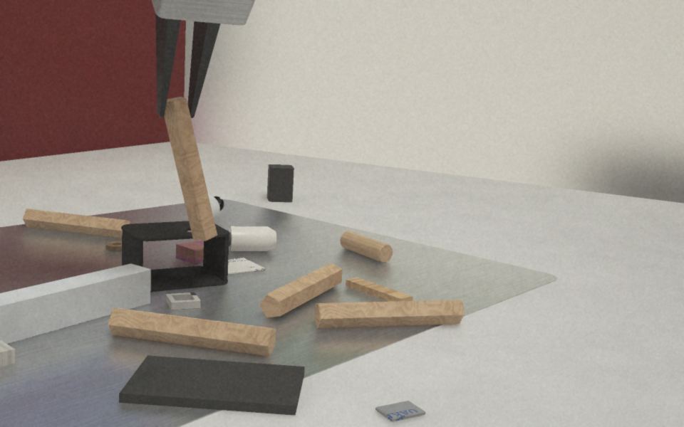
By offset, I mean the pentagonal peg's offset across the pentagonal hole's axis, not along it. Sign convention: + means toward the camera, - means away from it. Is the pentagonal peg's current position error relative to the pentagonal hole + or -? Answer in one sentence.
The error is +.

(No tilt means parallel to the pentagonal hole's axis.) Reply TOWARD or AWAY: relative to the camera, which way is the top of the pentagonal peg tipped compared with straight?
TOWARD

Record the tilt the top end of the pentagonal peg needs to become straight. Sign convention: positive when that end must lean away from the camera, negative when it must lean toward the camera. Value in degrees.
5°

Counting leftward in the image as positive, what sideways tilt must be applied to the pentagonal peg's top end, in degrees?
-14°

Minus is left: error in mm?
7.4 mm
